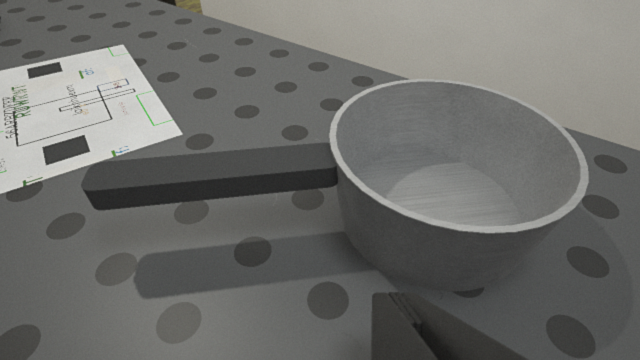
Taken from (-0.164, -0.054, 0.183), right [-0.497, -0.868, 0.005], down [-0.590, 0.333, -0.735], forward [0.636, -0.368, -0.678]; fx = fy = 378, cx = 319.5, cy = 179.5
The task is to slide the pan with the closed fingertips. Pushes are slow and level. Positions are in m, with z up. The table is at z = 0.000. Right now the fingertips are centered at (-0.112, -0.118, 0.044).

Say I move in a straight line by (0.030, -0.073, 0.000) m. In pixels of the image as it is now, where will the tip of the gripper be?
(469, 196)

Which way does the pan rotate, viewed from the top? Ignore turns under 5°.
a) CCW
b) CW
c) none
a

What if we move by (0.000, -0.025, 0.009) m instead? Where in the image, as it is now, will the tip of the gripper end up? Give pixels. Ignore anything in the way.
(446, 267)

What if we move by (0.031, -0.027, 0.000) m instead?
(398, 229)
